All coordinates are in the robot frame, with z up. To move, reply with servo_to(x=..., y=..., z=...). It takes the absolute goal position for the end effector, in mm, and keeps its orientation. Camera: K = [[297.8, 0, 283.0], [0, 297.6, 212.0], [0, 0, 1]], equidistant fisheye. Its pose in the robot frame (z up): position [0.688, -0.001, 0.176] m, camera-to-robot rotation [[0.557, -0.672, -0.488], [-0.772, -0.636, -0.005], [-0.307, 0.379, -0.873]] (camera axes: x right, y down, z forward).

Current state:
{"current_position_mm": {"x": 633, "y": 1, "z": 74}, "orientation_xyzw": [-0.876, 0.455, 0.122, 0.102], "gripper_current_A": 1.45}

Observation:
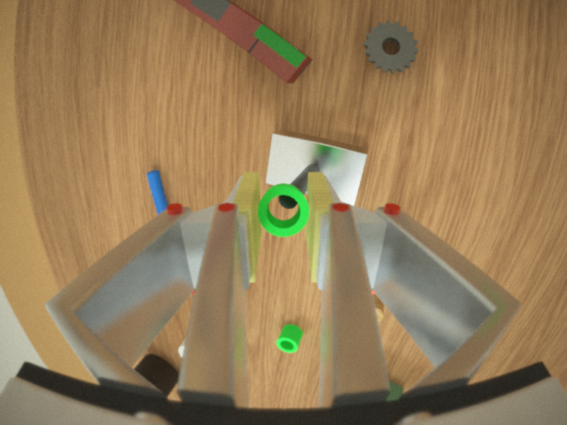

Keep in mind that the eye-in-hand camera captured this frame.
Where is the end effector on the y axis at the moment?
1
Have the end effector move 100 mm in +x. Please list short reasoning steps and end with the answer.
Now at {"x": 633, "y": 1, "z": 74}
Move by {"x": 100, "y": 0, "z": 0}
x: 633 + 100 = 733
y: 1 + 0 = 1
z: 74 + 0 = 74
Answer: servo_to(x=733, y=1, z=74)
